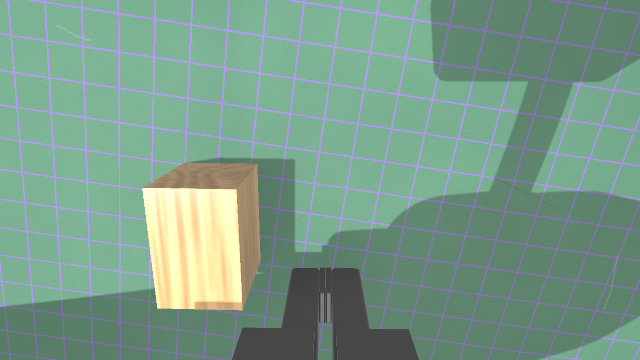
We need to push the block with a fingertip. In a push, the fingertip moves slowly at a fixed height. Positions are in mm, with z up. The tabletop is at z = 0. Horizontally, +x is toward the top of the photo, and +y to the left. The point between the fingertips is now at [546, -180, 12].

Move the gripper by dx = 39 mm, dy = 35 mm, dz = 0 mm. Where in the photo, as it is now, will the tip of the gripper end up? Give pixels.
[235, 191]

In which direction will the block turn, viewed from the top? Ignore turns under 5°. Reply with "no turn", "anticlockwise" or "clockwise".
anticlockwise

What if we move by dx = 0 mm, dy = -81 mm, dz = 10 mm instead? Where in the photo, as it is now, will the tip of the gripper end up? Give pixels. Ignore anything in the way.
[533, 296]
